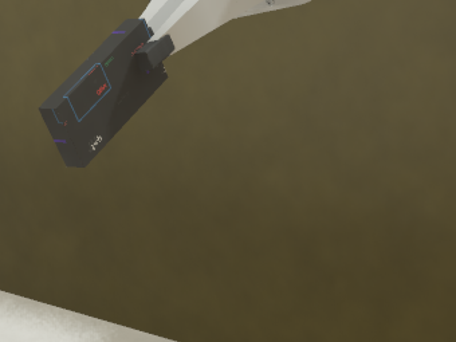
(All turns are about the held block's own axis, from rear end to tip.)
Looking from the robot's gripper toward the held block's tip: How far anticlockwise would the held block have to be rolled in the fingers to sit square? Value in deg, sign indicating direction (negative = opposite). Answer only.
-8
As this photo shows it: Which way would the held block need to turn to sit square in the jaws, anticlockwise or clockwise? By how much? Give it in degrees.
anticlockwise, 8°
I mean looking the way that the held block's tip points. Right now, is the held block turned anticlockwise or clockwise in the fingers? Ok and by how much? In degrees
anticlockwise, 8°
